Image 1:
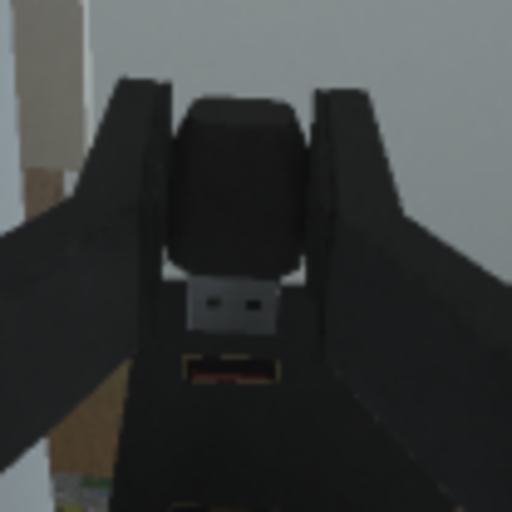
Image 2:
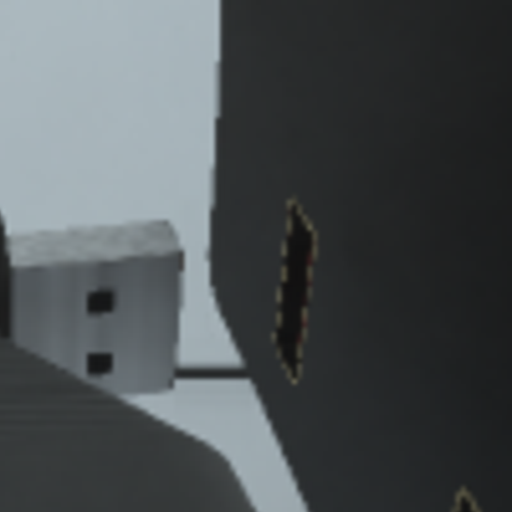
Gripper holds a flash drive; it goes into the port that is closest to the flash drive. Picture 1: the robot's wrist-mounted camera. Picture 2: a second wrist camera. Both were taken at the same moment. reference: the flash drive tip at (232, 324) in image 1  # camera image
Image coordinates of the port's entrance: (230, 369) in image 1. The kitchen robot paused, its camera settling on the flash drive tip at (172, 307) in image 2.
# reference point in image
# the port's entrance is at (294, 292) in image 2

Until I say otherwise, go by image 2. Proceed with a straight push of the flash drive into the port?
Yes. It's lined up and straight, so guide it straight in.
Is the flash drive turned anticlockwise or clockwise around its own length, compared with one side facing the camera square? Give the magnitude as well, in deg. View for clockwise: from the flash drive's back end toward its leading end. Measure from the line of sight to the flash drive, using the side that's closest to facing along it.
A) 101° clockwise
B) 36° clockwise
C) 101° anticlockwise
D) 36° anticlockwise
B
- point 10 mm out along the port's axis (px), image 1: (232, 319)
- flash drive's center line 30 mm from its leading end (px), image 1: (240, 150)
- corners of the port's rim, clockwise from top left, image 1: (185, 356), (275, 360), (275, 383), (183, 378)
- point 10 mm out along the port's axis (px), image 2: (161, 307)
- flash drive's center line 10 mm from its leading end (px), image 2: (33, 320)
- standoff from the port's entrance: 9 mm
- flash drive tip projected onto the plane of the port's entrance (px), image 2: (295, 293)
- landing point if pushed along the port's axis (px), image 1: (230, 370)
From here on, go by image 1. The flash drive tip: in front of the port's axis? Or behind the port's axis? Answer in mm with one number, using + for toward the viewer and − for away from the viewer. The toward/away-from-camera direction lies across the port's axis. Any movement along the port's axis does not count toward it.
0
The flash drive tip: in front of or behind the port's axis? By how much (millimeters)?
0 mm
